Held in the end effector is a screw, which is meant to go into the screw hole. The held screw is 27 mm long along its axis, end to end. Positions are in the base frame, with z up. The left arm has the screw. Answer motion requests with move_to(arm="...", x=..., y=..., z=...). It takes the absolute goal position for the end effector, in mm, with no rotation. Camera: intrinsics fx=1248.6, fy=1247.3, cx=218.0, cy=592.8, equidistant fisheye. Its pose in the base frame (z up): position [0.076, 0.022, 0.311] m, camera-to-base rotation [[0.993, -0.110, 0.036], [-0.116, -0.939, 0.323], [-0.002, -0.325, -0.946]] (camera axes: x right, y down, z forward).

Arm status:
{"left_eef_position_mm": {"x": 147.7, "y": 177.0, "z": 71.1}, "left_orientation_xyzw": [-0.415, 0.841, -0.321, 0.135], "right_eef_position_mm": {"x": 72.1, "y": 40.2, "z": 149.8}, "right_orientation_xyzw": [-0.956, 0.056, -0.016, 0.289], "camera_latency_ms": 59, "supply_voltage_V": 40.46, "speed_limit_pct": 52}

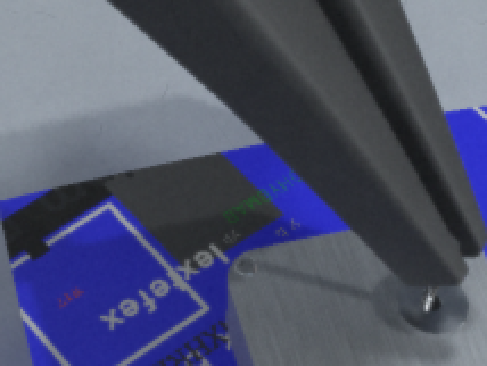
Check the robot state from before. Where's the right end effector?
{"x": 72.1, "y": 40.2, "z": 149.8}
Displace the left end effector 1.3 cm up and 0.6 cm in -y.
move_to(arm="left", x=147.7, y=171.0, z=84.1)
